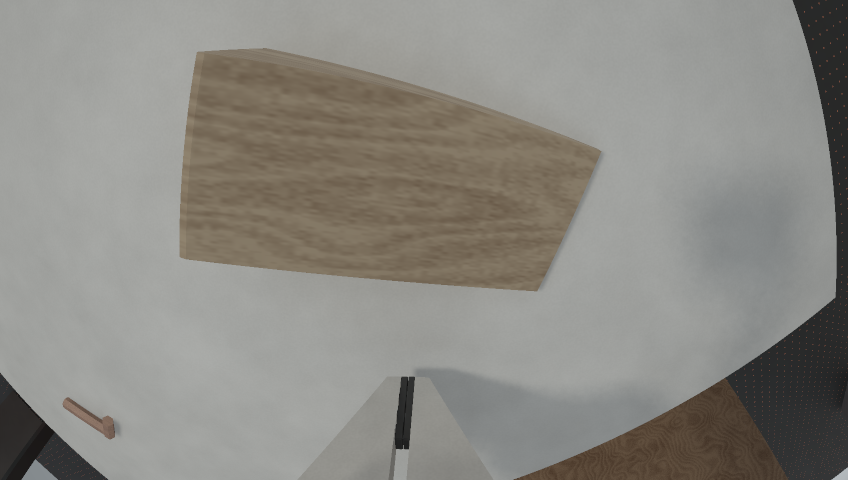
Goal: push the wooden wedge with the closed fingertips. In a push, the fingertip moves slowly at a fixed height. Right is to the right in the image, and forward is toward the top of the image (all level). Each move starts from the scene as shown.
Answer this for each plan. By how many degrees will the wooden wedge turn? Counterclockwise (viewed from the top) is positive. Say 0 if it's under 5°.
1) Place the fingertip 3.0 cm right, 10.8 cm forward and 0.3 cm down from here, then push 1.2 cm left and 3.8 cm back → -28
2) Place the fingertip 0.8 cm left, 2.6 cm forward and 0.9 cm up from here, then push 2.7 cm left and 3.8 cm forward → -12
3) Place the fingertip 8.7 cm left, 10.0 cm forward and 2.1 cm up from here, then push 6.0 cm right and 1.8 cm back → 0
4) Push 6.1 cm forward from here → 16
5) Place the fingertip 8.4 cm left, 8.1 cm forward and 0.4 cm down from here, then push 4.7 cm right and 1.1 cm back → 17
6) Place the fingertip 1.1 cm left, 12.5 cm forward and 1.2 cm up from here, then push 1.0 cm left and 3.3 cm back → 17
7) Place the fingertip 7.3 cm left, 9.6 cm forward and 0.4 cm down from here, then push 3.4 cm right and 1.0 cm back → 0
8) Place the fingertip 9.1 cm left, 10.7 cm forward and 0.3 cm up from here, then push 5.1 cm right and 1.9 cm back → 0
